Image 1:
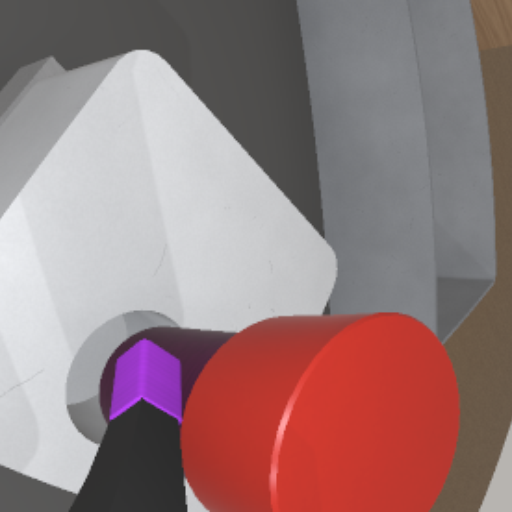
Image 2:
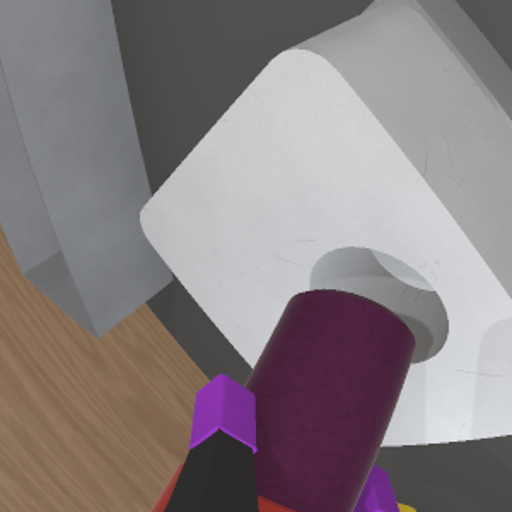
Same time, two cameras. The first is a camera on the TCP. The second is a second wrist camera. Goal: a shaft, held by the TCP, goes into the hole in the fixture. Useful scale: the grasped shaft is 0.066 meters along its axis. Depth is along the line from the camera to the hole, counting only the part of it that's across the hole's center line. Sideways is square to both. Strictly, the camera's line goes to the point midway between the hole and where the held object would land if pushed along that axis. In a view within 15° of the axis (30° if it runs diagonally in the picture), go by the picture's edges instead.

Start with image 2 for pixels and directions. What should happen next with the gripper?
Tilt the shaft's back end 13° left and 10° towards the camera, pivoting on its tip. Move the shaft 2.5 mm right. Then guide it straight in.
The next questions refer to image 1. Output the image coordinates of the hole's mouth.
(133, 381)
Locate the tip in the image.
(159, 388)
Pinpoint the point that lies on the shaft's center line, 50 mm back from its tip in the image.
(305, 429)
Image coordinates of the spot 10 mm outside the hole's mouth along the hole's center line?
(159, 394)
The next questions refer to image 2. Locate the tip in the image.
(352, 323)
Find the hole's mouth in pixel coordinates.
(375, 310)
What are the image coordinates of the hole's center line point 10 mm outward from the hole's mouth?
(354, 339)
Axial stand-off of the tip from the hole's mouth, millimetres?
6.7 mm
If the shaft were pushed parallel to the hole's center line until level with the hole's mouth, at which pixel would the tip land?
(366, 305)
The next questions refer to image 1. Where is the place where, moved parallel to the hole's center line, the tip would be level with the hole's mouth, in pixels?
(142, 380)
